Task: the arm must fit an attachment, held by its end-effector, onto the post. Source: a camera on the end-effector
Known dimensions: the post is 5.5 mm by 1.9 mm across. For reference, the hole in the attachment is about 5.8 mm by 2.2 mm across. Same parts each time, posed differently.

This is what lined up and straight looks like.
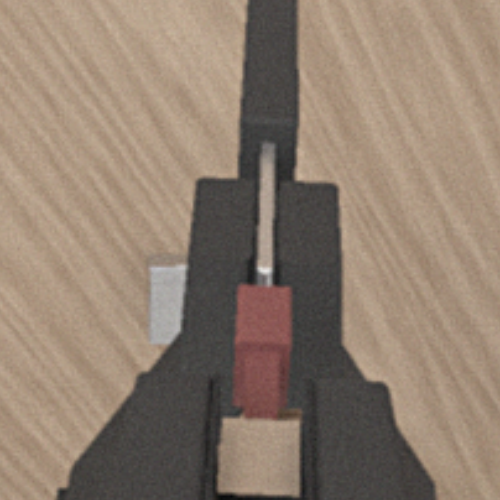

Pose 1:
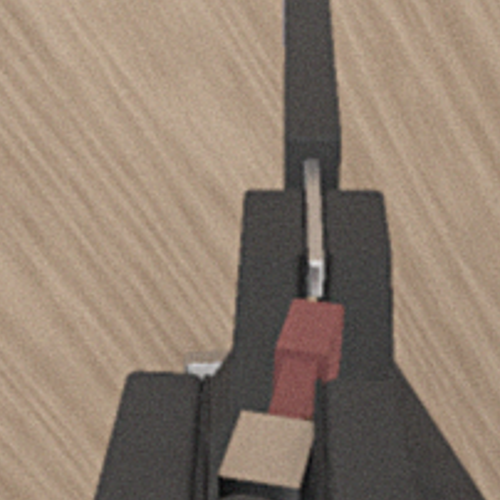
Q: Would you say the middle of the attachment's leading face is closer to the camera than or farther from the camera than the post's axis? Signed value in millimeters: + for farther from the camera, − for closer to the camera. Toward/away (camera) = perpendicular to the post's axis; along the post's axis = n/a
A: 2
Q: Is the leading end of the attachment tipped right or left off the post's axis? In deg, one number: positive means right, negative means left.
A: 11
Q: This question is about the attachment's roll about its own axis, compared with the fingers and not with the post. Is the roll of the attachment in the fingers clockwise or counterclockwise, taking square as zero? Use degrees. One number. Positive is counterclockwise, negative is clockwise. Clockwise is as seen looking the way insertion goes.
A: 0
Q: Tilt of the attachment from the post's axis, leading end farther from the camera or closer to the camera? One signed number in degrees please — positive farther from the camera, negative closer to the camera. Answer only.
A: 0
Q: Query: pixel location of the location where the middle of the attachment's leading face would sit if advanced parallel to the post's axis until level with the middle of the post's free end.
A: (315, 295)

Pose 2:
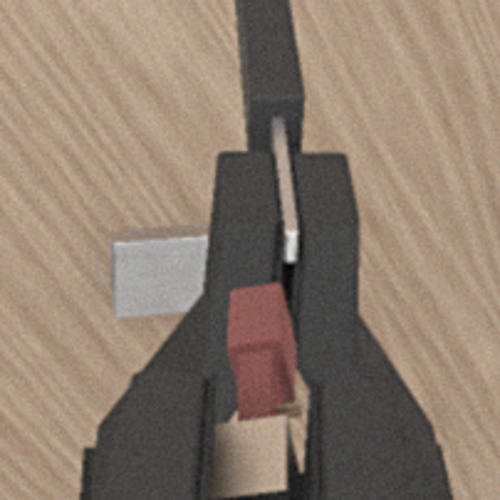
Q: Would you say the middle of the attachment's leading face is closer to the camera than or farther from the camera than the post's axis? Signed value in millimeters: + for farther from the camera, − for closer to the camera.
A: -7
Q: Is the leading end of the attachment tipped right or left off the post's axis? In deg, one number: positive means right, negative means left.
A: 4
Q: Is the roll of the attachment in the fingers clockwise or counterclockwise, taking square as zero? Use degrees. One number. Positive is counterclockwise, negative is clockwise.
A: 14
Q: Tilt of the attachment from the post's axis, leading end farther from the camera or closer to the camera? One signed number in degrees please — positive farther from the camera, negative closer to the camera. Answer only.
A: 1
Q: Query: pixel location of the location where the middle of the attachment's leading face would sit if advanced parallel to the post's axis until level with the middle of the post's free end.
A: (254, 210)

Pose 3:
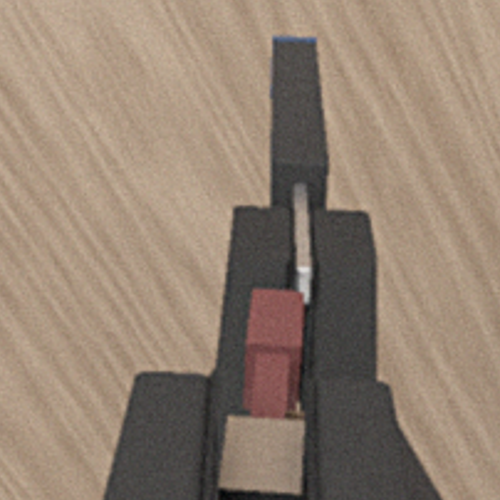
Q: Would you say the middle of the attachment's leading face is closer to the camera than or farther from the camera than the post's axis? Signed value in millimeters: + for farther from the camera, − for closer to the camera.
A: -1
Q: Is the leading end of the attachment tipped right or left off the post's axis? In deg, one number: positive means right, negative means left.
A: 3
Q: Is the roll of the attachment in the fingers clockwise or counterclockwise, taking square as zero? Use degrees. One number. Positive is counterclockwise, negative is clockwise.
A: 0
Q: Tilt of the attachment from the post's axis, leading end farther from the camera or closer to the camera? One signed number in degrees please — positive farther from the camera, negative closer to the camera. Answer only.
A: -10
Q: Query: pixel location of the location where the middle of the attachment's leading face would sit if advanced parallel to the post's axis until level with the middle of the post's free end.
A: (277, 281)
